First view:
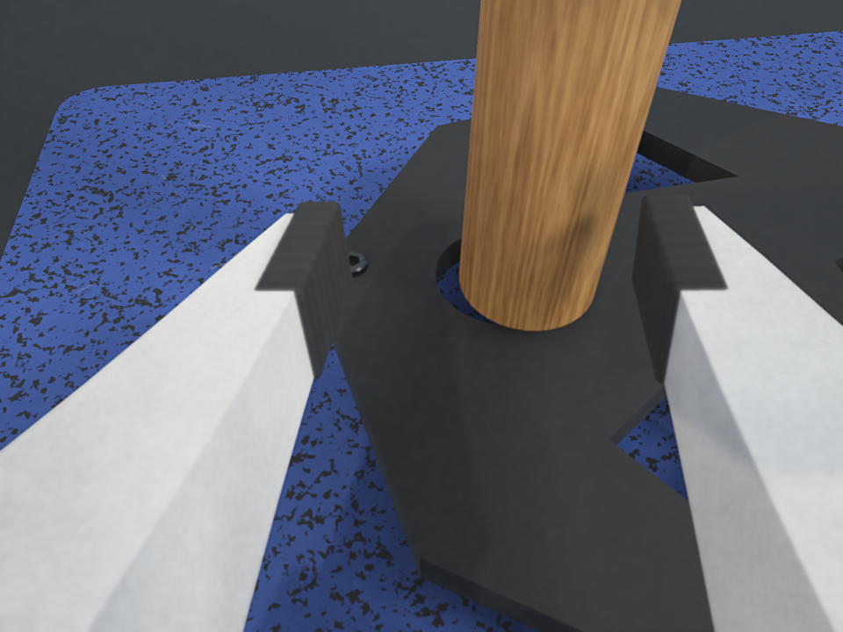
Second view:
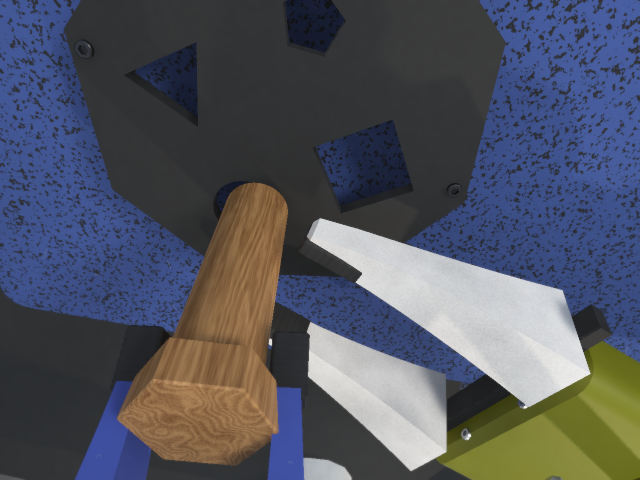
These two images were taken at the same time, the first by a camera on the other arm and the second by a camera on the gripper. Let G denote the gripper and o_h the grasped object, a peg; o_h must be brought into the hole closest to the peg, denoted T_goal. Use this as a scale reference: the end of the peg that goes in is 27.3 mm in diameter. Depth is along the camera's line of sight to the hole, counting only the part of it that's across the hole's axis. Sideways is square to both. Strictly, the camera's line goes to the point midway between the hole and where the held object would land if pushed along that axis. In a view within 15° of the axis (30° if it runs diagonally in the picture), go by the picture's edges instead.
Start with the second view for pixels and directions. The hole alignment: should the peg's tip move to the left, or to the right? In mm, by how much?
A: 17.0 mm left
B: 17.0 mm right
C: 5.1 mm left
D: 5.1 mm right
C
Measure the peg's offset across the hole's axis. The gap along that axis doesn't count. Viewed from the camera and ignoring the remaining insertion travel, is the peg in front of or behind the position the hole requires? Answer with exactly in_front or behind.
in_front
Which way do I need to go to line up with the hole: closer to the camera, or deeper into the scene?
Deeper into the scene.
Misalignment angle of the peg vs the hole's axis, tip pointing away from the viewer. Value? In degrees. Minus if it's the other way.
0.7
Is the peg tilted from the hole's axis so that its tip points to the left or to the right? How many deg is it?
1.0° left
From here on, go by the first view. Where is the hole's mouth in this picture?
(503, 274)
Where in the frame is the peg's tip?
(526, 279)
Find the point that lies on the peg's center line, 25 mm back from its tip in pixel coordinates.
(545, 178)
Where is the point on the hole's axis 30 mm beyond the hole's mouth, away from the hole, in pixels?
(518, 153)
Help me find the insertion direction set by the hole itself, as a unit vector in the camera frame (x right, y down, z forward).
[0.00, 0.68, 0.74]
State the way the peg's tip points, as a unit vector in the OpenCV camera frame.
[-0.02, 0.66, 0.75]
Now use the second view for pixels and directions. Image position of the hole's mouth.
(244, 209)
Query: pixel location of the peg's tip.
(256, 210)
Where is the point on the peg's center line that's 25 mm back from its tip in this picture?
(248, 243)
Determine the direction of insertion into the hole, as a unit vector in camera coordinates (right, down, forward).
[0.03, -0.58, 0.81]
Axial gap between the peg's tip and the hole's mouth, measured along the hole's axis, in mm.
3.5 mm
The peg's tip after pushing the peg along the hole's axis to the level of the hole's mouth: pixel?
(258, 206)
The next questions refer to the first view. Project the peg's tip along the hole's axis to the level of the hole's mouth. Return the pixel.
(524, 291)
